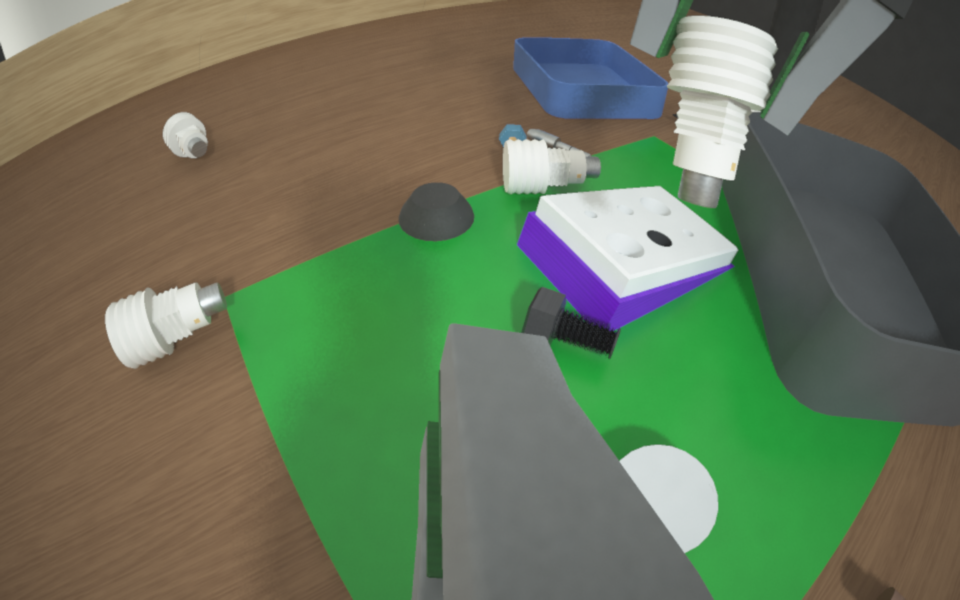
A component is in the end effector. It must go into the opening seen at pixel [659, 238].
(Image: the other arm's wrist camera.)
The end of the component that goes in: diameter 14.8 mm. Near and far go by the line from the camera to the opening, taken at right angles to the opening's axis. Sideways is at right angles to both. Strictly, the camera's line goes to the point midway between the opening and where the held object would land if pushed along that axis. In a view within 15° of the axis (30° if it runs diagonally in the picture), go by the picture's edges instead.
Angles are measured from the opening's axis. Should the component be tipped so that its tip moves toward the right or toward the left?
Its tip should move toward the left.
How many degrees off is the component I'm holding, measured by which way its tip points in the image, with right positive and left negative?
12°
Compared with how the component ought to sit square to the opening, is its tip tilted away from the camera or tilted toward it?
Toward it
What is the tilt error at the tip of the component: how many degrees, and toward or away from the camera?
13° toward the camera
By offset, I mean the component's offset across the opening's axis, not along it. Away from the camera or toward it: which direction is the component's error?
Toward the camera.
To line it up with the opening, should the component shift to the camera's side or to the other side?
the other side
